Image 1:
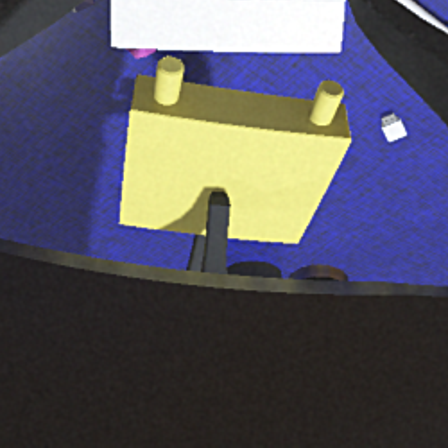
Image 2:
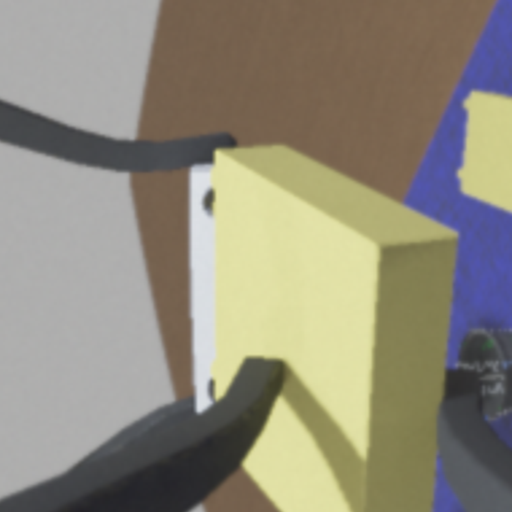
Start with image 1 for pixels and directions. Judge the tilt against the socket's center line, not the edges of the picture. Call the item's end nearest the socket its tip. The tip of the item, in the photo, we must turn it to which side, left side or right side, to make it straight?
left
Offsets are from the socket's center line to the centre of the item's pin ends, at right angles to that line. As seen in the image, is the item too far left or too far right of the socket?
Too far right
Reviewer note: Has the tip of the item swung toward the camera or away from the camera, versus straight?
The tip has swung 19° toward the camera.
